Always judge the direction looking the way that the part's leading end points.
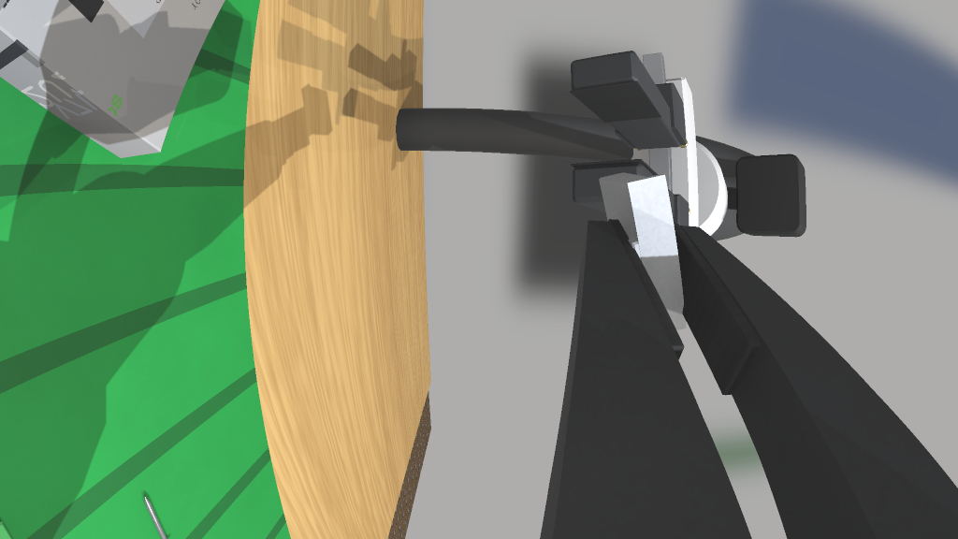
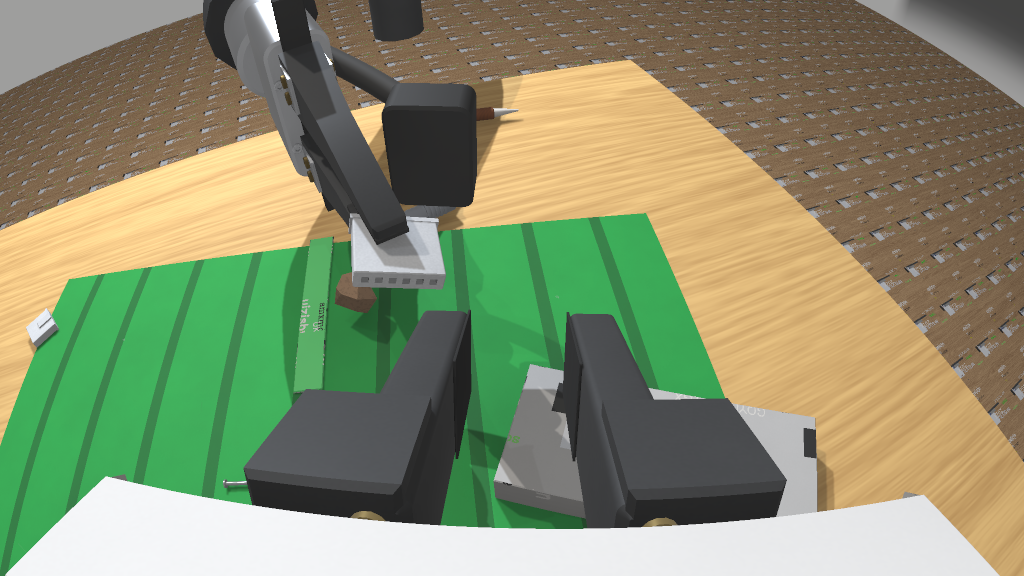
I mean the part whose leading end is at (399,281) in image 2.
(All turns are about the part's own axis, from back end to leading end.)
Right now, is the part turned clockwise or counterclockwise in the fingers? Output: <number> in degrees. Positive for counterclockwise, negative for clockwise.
16
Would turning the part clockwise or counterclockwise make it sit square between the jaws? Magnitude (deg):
16° clockwise
